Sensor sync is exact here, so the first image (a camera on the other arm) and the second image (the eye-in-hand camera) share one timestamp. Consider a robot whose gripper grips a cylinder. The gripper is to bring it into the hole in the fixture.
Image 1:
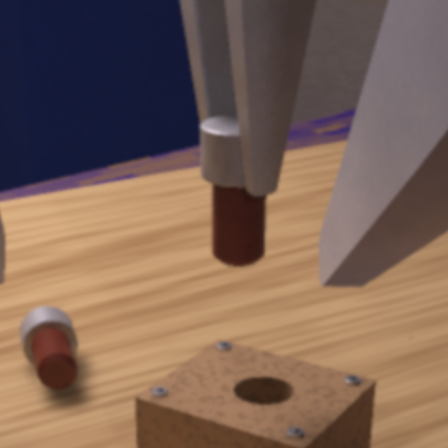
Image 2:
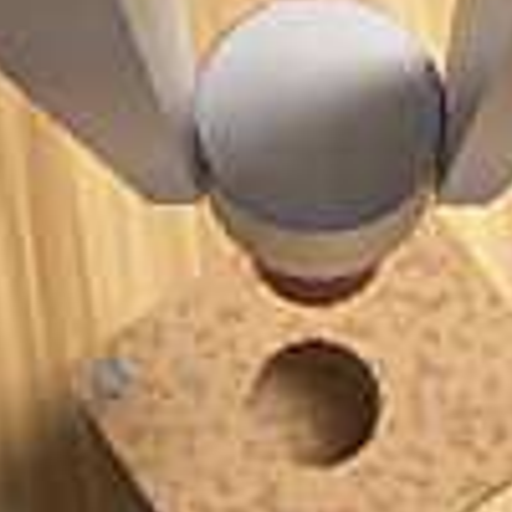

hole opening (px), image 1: [263, 390]
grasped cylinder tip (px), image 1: [238, 259]
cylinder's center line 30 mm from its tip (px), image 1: [240, 155]
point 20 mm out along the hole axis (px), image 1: [265, 331]
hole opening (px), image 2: [315, 403]
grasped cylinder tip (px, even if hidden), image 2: [316, 246]
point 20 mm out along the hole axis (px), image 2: [316, 373]
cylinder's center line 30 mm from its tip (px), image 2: [318, 146]
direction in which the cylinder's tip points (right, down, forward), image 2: [-0.04, 0.21, 0.98]
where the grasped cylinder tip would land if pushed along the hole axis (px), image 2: [315, 339]
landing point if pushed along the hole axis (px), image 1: [236, 395]
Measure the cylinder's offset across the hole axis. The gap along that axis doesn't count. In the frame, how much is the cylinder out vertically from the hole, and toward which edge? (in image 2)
9.3 mm, toward the top edge
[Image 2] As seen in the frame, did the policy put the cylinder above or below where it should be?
Above
